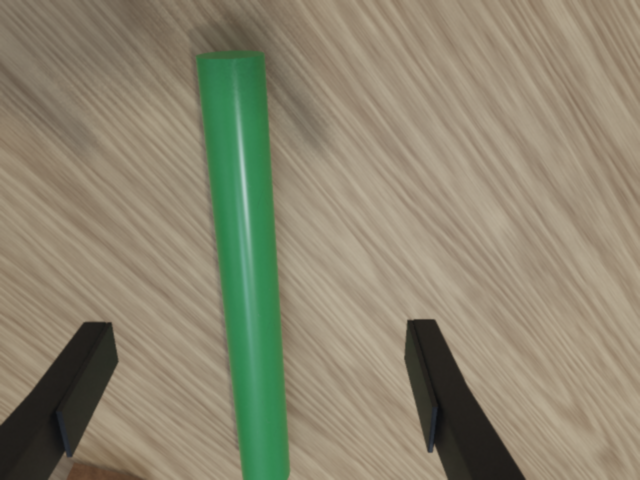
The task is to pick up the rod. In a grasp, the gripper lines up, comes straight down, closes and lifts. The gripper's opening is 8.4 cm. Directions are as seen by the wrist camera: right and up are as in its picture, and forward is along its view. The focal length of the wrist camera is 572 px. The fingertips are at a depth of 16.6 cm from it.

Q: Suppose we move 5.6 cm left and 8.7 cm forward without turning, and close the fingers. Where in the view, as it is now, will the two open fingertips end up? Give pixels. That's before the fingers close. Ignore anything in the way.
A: (58, 305) and (249, 304)

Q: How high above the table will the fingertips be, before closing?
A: 1.8 cm

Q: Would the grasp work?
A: No
